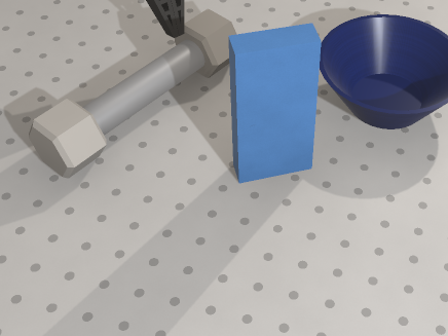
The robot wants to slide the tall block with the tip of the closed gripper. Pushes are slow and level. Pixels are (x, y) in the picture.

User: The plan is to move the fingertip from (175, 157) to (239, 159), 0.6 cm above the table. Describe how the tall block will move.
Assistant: It slides along with almost no turn.
